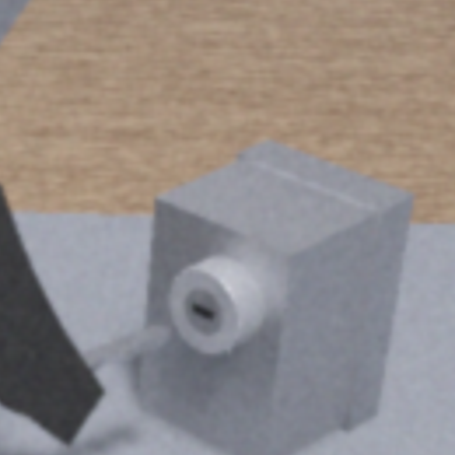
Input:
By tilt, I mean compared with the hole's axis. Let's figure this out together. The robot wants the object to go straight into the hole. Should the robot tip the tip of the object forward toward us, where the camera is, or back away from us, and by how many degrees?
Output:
Back away from us, 4.5 degrees.

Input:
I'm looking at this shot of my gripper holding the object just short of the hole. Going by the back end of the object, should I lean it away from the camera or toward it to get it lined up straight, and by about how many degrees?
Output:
Toward the camera, 4.5°

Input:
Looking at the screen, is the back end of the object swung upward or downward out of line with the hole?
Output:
upward

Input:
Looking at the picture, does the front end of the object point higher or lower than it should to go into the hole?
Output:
lower
